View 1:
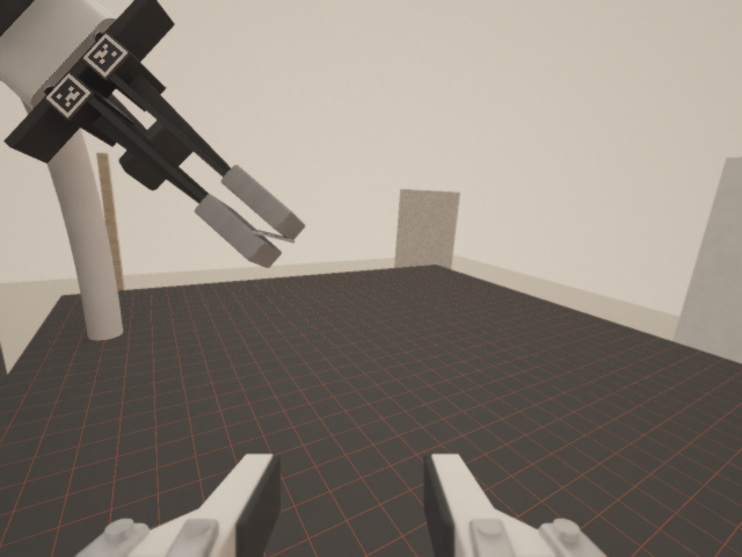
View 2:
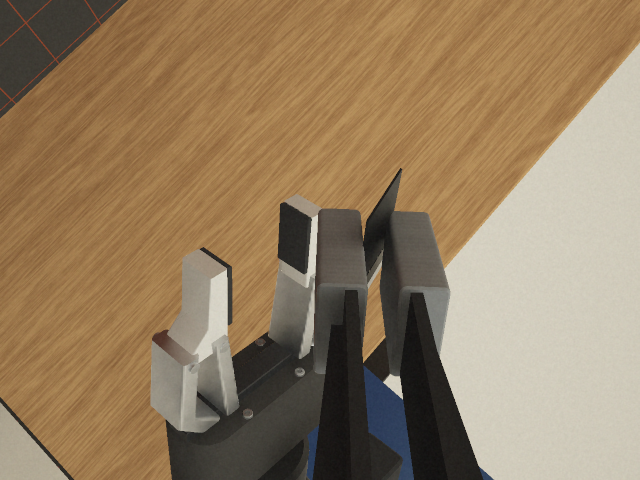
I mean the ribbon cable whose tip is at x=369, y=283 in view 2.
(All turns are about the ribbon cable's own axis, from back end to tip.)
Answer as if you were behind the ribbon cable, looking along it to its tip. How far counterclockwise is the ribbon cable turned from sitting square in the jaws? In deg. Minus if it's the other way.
-27
